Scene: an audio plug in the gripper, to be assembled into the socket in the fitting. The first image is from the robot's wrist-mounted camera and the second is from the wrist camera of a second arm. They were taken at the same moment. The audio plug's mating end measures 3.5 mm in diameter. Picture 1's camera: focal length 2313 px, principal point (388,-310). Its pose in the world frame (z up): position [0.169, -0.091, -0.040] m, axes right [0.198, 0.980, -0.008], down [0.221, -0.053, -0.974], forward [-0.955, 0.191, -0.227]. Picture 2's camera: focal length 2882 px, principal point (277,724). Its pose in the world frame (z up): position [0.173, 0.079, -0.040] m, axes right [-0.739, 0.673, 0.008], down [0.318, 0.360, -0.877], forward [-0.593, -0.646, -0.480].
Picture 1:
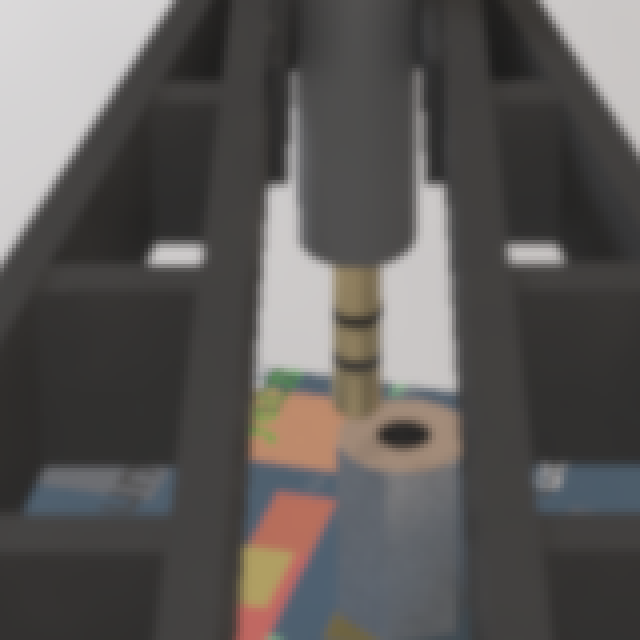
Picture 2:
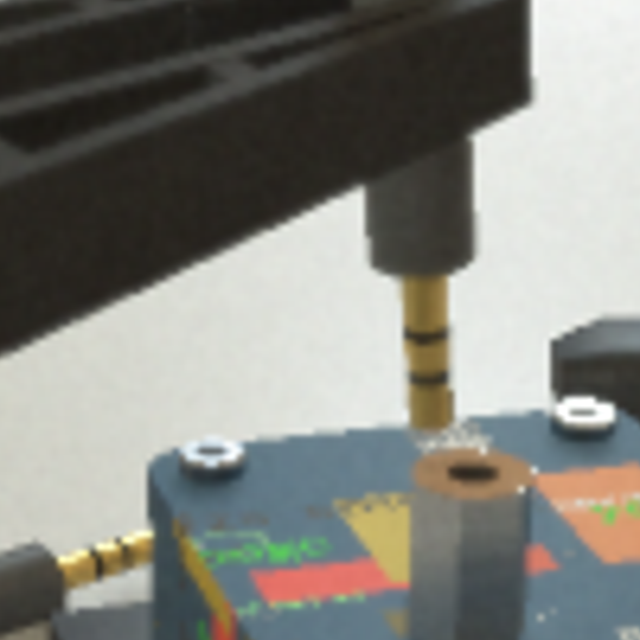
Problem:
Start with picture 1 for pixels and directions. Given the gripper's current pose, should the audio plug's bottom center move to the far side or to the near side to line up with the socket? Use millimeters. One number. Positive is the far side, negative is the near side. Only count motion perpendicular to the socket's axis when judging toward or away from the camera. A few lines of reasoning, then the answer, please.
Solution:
Picture 1: bottom at (357,408), socket at (403,435)
Picture 2: bottom at (431,426), socket at (473,473)
Let g be the gap along the axis, d the offset away from picture 1's camera, and s the offset to the right in picture 1
s ≈ -3.3 mm
In picture 1 it looks 1.8 mm out along the axis: 0.86 g + 0.51 d + 0.01 s = 1.8
In picture 2 it looks -3.3 mm across the axis (right is positive): 0.81 d + 0.59 s = -3.3
Solving: g = 3.1 mm, d = -1.7 mm
Final answer: 1.7
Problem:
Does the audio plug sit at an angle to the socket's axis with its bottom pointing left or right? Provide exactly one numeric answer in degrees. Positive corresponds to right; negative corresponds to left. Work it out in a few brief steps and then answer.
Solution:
Bottom at (357,408)
30 mm back along its center line: (357,23)
If it were straight, that would be at (352,3)
The difference has a component of 5.2 px right
At about 15.13 px/mm, that's 5.2 / 15.13 = 0.3 mm
Its upper end leans asin(0.3 / 30) = 1° that way, so its bottom points left
Final answer: -1
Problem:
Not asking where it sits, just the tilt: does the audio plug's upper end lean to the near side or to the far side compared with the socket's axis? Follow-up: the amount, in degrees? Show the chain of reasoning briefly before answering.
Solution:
If it were straight, the audio plug would be seen about 60° from end-on
It's seen about 53° from end-on
Its upper end leans 60 - 53 = 7° to the near side, so its bottom points to the far side
Final answer: 7° to the near side
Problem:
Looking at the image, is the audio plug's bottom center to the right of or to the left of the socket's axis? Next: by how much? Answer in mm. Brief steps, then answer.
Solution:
Bottom at (357,408), socket at (403,435)
Gap along the axis ≈ 3.1 mm
Pushed straight in, it lands at (357,449)
Its miss has a component of 46.2 px left
Scale that way ≈ 14.21 px/mm
Offset = 46.2 / 14.21 = 3.3 mm
Final answer: 3.3 mm left
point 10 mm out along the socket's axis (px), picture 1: (402,306)
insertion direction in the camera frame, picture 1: [0.01, 0.97, 0.23]
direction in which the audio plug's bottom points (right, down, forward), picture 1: [0.00, 0.94, 0.33]
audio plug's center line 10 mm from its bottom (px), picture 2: (425,306)
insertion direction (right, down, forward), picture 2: [-0.01, 0.88, 0.48]
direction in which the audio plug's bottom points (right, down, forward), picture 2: [0.08, 0.84, 0.54]
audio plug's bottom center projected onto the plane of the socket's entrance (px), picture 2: (430,463)
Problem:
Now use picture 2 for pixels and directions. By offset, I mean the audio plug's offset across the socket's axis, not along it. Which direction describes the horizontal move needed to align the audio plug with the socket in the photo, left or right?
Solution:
Right
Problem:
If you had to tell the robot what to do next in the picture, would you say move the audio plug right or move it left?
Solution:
I'd say move it right.
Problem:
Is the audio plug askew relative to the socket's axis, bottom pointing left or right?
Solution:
right
